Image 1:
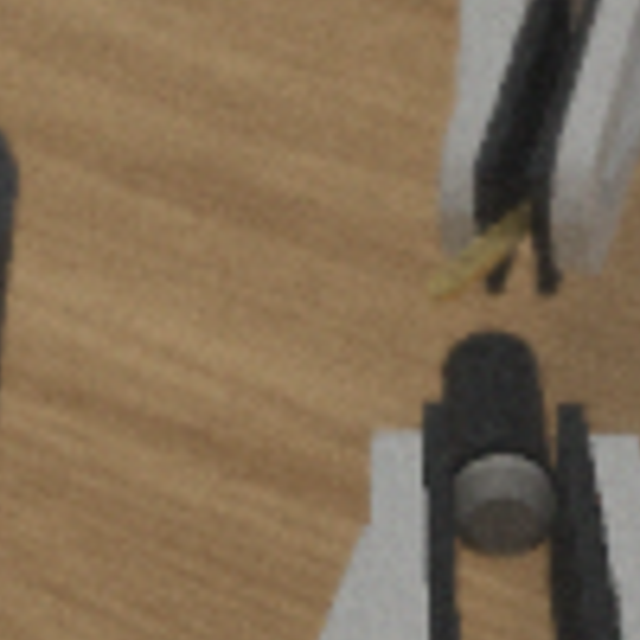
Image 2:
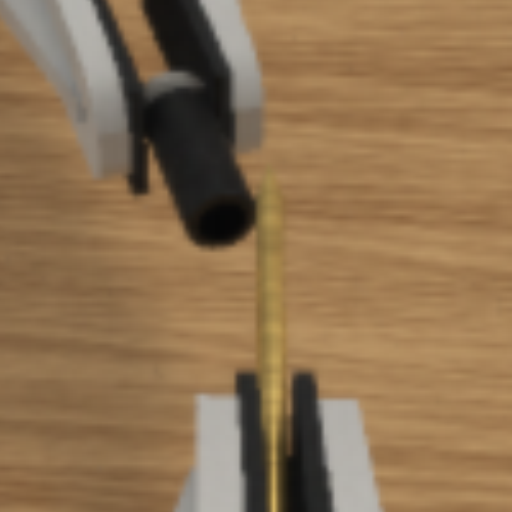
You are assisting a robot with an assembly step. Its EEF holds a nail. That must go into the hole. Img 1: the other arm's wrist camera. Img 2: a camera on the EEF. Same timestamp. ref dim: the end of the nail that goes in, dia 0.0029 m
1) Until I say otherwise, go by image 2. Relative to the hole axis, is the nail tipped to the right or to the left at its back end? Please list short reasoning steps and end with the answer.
Leading end at (269, 166)
30 mm back along its center line: (272, 412)
If it were straight, that would be at (361, 358)
The difference has a component of 104.0 px to the left
At about 10.52 px/mm, that's 104.0 / 10.52 = 9.9 mm
Its back end leans asin(9.9 / 30) = 19° that way, so its leading end points to the right
Final answer: Left
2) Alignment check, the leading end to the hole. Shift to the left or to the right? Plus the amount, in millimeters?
7.0 mm left
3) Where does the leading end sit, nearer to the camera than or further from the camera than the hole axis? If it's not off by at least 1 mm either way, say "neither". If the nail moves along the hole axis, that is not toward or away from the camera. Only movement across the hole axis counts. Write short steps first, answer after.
Image 2: leading end at (269, 166), hole at (222, 221)
Image 1: leading end at (430, 298), hole at (490, 371)
Let g be the gap along the axis, d the offset away from image 2's camera, and s the offset to the right in image 2
s ≈ 7.0 mm
In image 2 it looks -3.3 mm out along the axis: 0.67 g + 0.74 d - 0.02 s = -3.3
In image 1 it looks 6.3 mm out along the axis: 0.48 g - 0.79 d + 0.38 s = 6.3
Solving: g = 0.2 mm, d = -4.5 mm
Final answer: Nearer
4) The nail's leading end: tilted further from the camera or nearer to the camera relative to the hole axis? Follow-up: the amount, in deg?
8° nearer
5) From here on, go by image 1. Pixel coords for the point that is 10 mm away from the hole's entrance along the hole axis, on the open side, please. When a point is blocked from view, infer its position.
(486, 316)
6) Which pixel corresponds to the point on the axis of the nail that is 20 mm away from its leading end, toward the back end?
(485, 252)
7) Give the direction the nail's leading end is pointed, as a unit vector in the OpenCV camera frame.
[-0.24, 0.30, -0.92]
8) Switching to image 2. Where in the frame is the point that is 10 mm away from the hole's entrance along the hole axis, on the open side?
(248, 281)
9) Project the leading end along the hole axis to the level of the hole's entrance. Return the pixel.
(268, 165)
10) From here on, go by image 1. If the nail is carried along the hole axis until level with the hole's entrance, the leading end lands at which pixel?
(430, 300)
